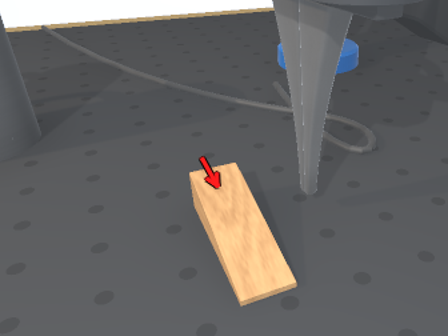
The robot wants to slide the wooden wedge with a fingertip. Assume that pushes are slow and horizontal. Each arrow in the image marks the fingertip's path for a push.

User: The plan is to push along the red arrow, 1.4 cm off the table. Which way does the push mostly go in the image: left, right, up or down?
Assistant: down

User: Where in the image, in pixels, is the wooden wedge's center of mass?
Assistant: [231, 218]

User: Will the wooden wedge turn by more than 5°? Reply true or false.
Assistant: false
